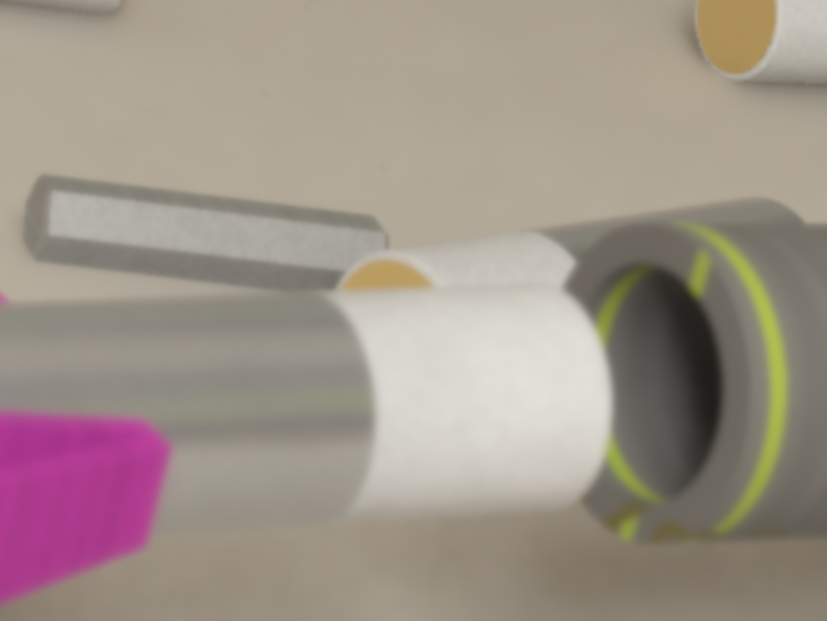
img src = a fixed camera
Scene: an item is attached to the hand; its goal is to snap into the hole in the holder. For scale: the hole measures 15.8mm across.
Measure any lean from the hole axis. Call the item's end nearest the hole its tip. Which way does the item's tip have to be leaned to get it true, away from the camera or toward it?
Away
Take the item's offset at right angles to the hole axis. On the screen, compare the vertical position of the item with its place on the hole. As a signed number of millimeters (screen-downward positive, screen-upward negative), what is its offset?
+1 mm
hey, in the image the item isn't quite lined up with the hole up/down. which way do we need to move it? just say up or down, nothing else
up
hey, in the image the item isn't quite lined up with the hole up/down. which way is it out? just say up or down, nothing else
down
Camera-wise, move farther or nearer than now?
Farther
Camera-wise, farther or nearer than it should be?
Nearer
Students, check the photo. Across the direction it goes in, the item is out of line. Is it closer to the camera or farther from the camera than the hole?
Closer
